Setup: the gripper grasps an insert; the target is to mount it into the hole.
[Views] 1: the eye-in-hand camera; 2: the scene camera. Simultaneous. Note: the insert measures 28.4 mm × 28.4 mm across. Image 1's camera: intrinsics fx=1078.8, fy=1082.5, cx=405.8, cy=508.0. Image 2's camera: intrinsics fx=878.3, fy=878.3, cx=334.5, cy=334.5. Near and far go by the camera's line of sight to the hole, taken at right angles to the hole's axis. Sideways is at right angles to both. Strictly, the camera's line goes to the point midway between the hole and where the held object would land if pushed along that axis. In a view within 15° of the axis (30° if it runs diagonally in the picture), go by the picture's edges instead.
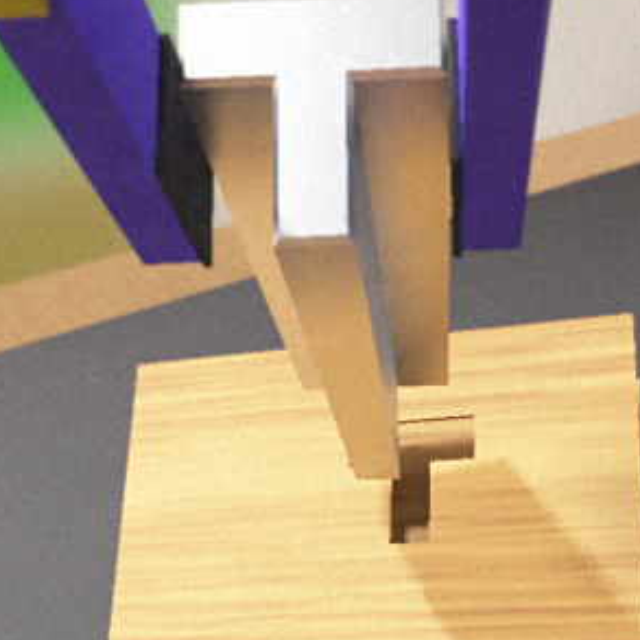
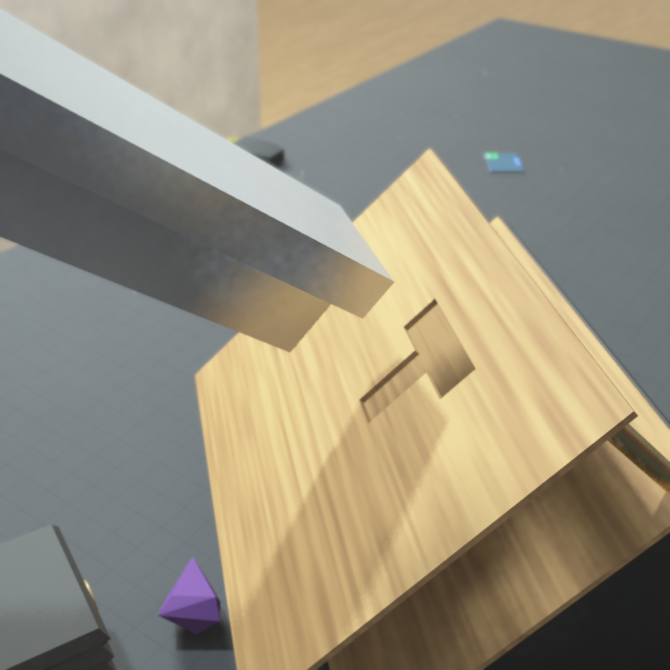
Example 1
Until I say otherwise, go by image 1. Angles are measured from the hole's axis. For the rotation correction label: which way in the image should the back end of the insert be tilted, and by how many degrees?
Left, 12°

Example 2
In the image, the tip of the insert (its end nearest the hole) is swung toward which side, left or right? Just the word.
left

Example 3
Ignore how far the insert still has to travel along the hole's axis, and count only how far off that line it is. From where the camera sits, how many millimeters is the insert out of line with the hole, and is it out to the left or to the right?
1 mm, to the right

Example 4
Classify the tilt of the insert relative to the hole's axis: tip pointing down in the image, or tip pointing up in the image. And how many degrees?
Up, 7°

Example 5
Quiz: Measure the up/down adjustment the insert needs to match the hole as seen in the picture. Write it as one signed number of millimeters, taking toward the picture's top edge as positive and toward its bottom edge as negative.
-3 mm

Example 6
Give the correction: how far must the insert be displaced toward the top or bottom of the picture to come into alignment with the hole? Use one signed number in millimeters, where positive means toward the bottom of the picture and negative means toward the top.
+3 mm

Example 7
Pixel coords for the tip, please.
[377, 409]

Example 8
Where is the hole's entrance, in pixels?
[410, 480]

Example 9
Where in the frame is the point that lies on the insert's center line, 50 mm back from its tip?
[355, 310]

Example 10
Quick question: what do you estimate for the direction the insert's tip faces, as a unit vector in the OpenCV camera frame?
[0.04, 0.21, 0.98]

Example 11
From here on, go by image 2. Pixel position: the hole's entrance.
[408, 372]

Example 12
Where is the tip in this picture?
[326, 293]

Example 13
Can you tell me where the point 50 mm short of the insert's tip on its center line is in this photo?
[126, 197]

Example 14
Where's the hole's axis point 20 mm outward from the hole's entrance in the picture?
[351, 328]

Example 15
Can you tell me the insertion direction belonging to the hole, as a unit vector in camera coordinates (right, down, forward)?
[0.67, 0.51, 0.53]

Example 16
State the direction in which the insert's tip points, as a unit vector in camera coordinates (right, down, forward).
[0.69, 0.30, 0.65]

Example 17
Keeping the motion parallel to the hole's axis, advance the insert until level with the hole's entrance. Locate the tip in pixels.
[419, 366]

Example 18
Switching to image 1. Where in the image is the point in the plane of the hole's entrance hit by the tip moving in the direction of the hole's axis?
[415, 466]

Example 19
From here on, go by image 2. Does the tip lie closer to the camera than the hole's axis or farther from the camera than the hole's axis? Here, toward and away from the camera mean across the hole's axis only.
Closer
